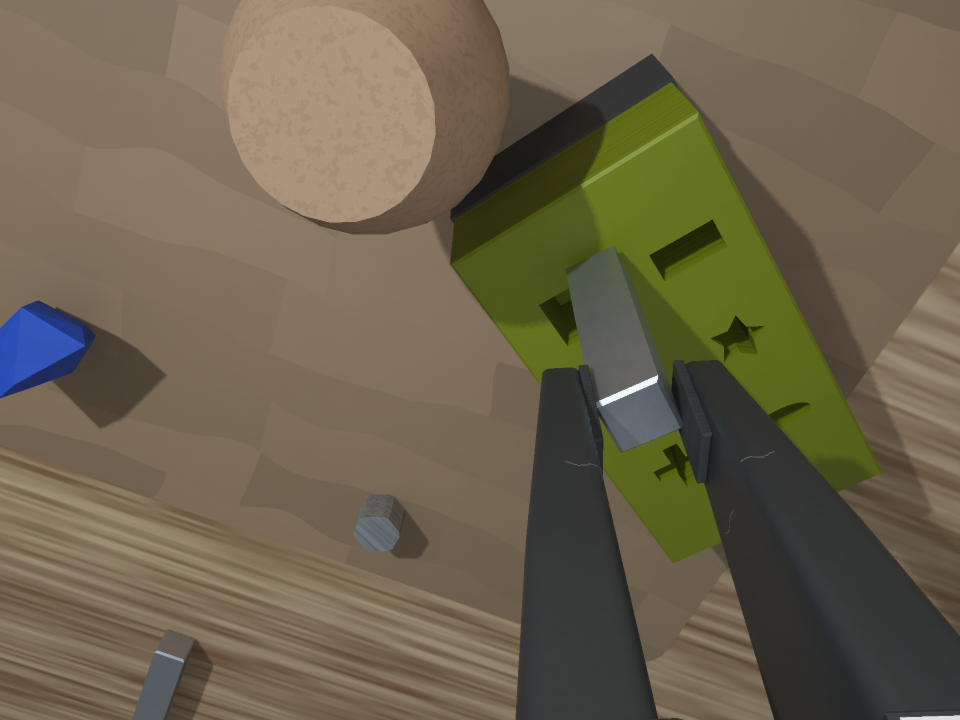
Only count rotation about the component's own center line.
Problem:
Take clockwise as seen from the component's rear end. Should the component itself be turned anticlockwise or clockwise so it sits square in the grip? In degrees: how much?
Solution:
Clockwise, 25°
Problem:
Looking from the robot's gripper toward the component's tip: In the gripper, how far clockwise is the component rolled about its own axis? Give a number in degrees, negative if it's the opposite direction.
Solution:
-25
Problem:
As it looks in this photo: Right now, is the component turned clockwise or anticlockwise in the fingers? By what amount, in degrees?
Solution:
Anticlockwise, 25°
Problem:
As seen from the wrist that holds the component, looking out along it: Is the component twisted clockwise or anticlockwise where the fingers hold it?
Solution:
Anticlockwise
